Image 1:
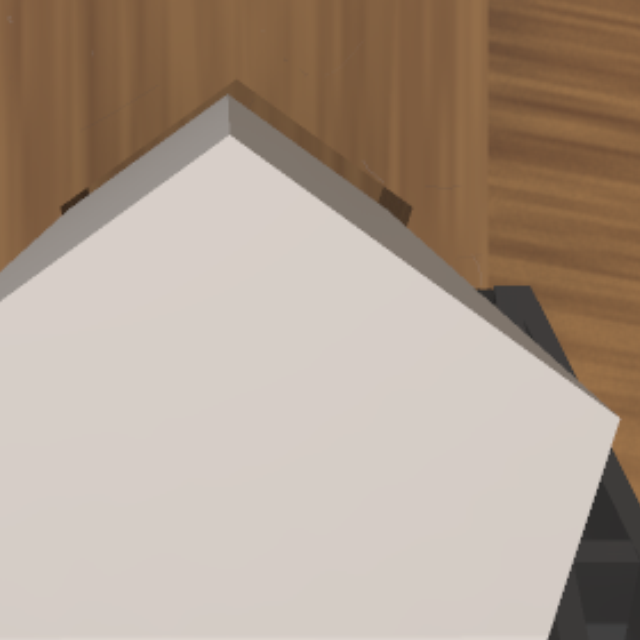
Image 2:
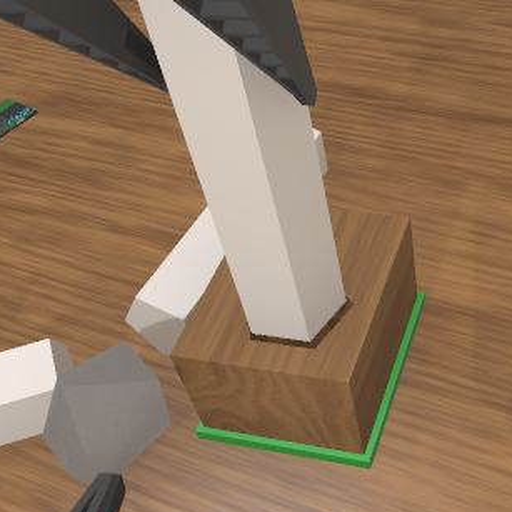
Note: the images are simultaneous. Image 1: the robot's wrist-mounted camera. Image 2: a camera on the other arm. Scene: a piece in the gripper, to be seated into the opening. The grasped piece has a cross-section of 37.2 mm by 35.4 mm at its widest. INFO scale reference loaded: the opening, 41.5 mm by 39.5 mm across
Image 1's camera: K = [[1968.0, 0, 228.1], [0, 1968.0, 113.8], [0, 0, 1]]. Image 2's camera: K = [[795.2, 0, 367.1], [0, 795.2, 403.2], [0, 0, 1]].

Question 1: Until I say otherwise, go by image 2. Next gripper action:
It's lined up and straight, so slide it straight in.
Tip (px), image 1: (227, 261)
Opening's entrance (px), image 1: (236, 264)
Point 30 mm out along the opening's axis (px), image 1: (237, 293)
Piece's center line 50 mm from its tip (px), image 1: (228, 315)
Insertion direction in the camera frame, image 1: [0.00, -0.02, 1.00]
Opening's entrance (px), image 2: (297, 309)
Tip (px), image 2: (294, 306)
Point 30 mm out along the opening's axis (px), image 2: (281, 250)
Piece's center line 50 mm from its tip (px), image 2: (266, 200)
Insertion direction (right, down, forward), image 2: [0.12, 0.60, 0.79]
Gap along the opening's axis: 1.2 mm
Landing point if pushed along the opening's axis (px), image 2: (295, 308)
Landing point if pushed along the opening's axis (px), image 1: (227, 260)

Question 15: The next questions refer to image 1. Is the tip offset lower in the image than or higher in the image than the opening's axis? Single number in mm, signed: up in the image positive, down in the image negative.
0.5

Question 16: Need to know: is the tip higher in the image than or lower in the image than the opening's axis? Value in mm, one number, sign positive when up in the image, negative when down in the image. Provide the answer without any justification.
0.5
